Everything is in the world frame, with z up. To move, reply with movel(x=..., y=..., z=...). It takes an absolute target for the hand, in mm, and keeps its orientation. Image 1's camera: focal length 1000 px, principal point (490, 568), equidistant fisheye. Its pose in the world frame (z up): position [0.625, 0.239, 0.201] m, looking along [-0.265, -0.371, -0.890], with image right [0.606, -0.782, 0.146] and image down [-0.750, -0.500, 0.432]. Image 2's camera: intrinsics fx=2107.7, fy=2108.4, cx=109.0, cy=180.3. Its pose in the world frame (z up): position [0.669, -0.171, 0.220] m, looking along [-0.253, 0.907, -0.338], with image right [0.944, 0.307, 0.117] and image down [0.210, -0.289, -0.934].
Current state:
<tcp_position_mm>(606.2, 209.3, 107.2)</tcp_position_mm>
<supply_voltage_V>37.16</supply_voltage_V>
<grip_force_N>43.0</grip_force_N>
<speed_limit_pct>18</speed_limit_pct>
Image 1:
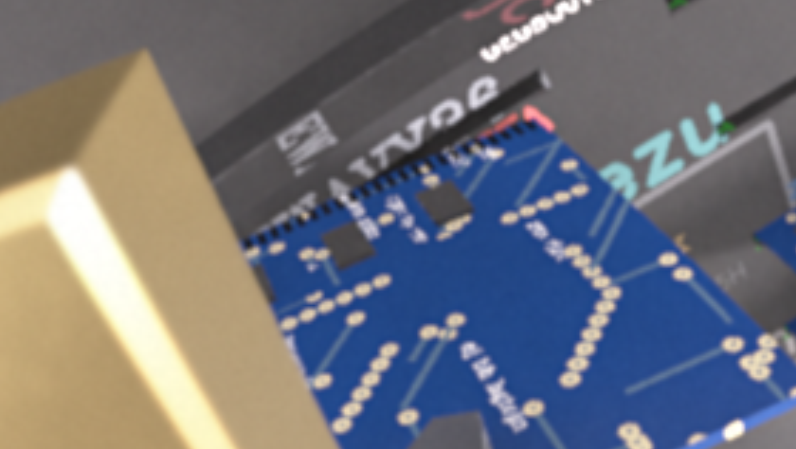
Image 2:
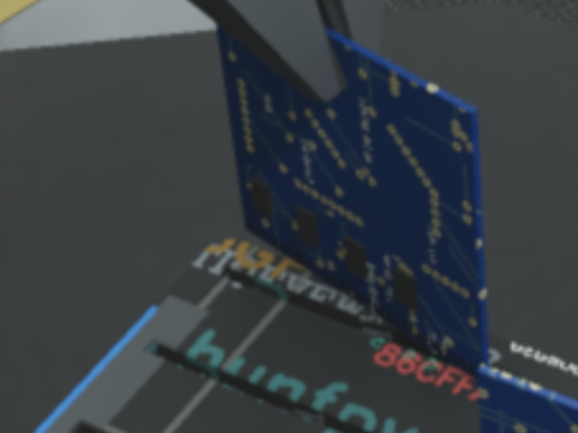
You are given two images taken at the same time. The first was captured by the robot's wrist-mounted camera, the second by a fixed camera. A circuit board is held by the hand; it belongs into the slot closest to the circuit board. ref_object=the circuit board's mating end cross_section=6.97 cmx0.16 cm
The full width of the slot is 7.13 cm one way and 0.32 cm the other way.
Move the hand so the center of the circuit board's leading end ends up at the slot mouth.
movel(x=607.7, y=206.1, z=104.0)

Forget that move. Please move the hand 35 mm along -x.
movel(x=571.2, y=209.3, z=107.2)
